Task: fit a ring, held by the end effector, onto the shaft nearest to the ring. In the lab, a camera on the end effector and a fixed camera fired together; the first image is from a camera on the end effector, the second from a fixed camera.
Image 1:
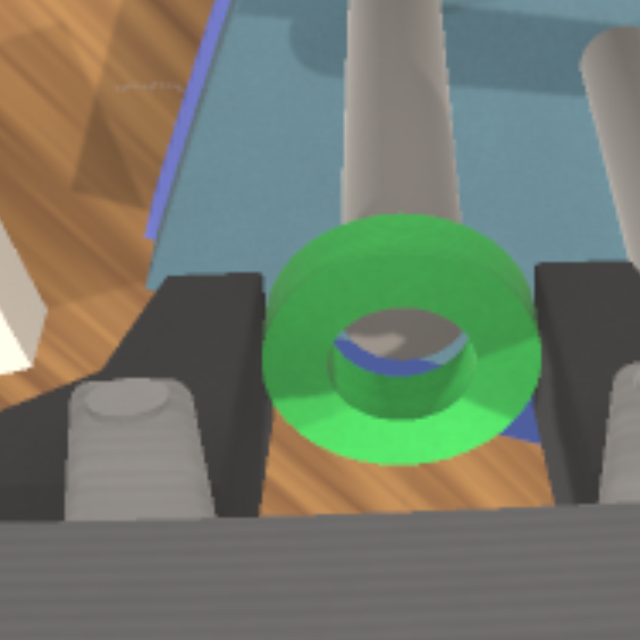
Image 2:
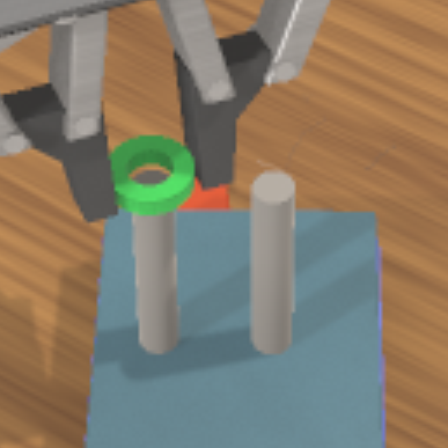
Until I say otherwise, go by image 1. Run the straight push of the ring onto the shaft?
Yes. It's lined up and straight, so slide it straight on.
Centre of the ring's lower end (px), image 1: (400, 322)
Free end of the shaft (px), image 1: (404, 311)
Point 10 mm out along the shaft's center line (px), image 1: (408, 405)
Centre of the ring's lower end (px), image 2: (150, 182)
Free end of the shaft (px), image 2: (152, 185)
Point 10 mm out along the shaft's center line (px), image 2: (150, 155)
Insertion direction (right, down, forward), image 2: [-0.02, 0.74, 0.67]
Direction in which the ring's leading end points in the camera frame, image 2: [-0.01, 0.74, 0.67]
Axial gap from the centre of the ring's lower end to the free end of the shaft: 0.1 cm
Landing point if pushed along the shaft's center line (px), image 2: (150, 186)
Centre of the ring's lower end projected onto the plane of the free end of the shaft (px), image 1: (399, 311)
